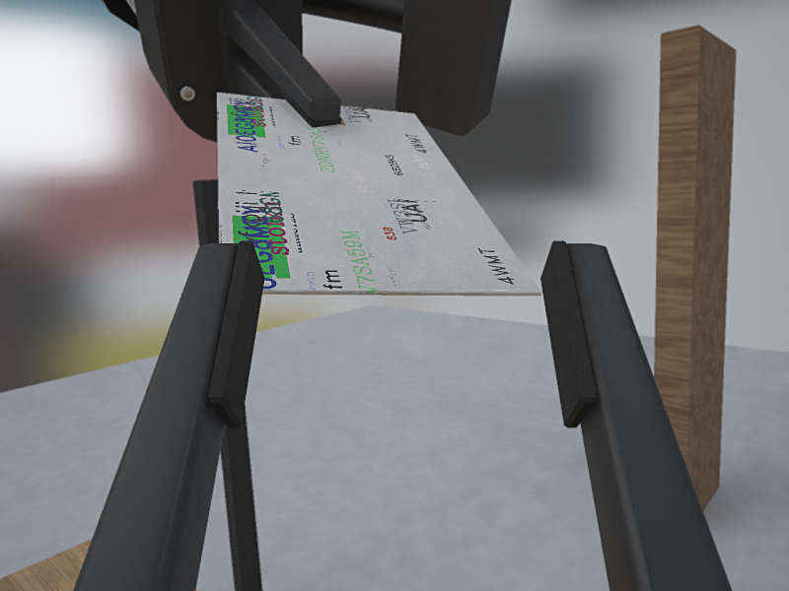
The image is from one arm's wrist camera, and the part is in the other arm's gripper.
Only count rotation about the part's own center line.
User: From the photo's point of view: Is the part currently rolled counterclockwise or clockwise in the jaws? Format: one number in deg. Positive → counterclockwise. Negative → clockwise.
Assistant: -7
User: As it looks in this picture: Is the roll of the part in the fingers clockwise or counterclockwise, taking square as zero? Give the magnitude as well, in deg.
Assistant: 7 degrees clockwise
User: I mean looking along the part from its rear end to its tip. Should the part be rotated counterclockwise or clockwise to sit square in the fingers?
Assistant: Clockwise
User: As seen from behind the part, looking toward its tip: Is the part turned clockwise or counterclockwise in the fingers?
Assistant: Counterclockwise
